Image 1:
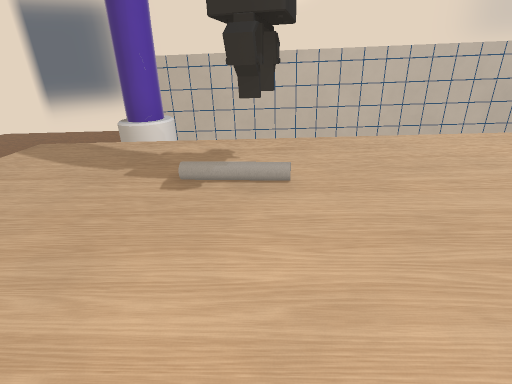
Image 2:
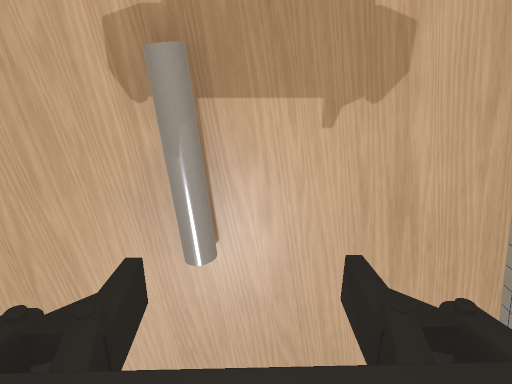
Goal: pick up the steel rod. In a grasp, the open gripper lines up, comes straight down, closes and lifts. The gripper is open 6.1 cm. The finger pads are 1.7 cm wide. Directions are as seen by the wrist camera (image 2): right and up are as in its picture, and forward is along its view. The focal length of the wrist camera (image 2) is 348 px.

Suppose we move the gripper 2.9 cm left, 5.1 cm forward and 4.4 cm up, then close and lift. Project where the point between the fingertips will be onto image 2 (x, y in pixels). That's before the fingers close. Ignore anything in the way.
(185, 154)

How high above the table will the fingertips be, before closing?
0.8 cm

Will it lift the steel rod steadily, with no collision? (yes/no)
yes

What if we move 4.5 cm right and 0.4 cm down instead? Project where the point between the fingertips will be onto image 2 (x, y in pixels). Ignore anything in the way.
(389, 291)

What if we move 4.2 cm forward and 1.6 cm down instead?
(248, 292)
